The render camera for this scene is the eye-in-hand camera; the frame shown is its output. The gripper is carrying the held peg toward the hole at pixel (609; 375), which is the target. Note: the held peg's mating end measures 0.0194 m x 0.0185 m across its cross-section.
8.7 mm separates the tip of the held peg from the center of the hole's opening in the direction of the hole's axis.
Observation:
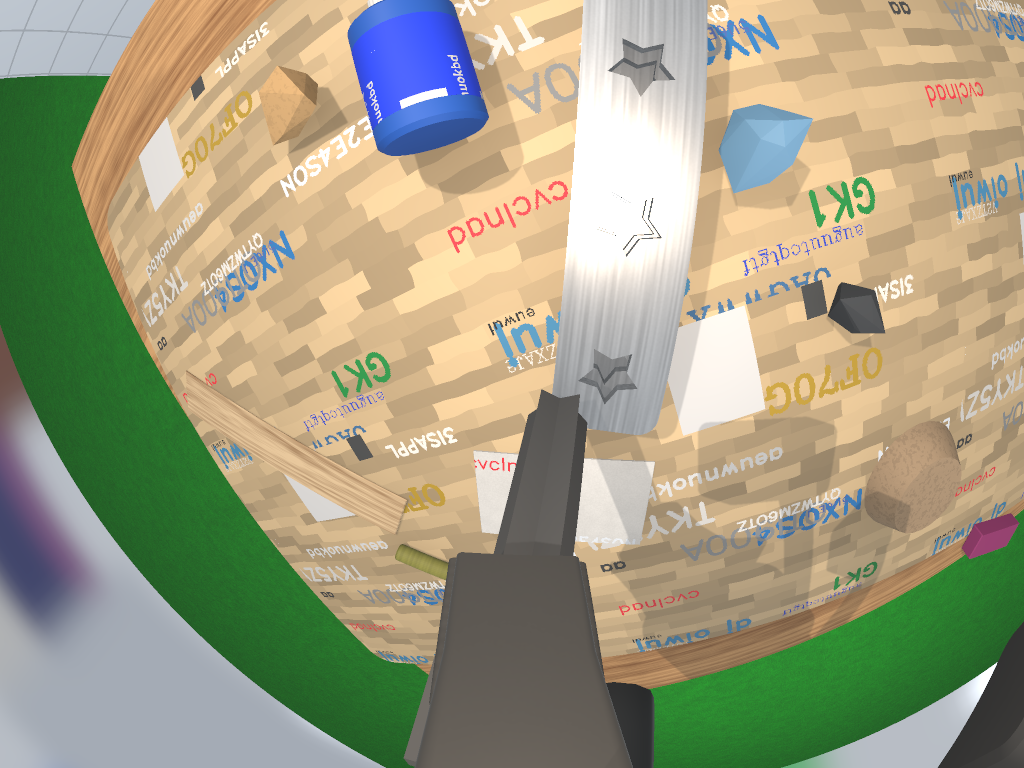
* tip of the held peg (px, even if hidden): [558, 409]
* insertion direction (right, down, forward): [0.19, -0.40, 0.89]
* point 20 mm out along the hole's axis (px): [610, 403]
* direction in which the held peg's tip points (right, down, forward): [0.19, -0.61, 0.77]
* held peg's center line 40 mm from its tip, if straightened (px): [543, 485]
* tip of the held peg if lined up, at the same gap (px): [610, 386]
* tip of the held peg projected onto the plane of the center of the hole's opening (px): [561, 397]
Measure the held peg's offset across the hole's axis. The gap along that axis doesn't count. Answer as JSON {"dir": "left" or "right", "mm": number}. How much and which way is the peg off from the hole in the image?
{"dir": "left", "mm": 16}
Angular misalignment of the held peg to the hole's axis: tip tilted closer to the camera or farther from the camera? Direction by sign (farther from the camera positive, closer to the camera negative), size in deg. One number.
-14.1
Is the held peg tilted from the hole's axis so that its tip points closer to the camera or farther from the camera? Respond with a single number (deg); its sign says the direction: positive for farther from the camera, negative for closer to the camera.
-14.1
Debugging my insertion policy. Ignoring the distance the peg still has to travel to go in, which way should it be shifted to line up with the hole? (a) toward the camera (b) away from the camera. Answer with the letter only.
a
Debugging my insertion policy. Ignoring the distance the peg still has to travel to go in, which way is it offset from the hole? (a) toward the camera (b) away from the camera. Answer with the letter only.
b
